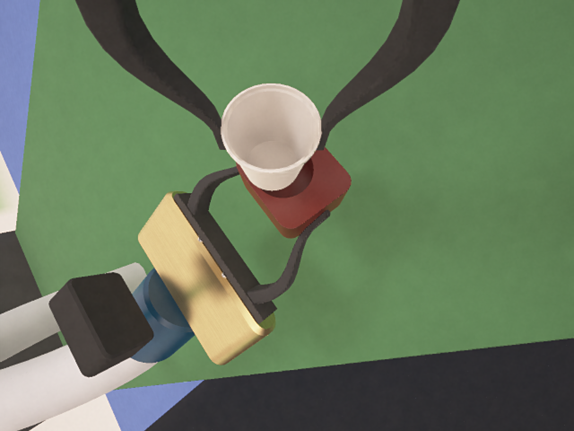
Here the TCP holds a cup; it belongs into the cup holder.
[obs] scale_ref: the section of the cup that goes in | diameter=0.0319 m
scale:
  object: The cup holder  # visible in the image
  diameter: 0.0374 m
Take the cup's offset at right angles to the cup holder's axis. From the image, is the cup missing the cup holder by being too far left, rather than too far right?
Yes
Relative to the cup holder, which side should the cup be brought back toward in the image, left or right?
Right
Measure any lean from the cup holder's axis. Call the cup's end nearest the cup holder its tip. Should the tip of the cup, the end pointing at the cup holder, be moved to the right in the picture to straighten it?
Yes
